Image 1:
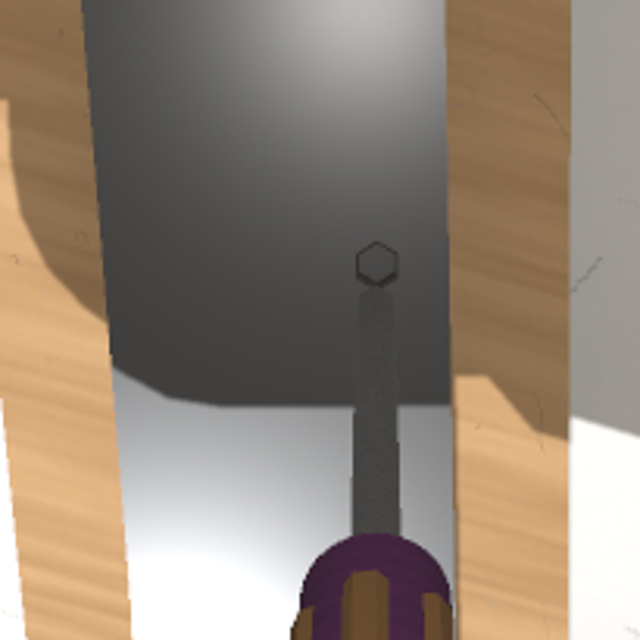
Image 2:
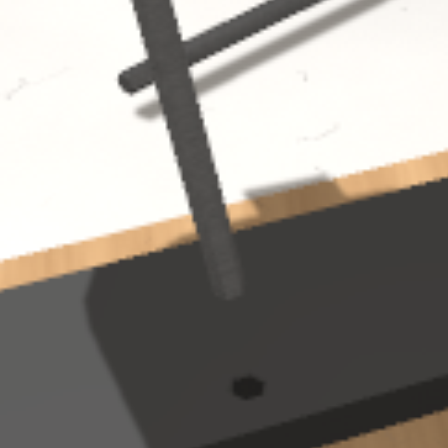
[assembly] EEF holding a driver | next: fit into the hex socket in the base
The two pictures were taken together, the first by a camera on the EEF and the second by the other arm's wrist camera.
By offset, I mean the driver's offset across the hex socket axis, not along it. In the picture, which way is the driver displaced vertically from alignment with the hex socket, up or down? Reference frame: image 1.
Down
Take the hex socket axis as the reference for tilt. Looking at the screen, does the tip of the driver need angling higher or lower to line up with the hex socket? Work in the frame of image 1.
Lower
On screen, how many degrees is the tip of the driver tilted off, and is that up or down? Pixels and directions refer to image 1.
10.6°, up
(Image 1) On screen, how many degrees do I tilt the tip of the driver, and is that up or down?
10.6°, down
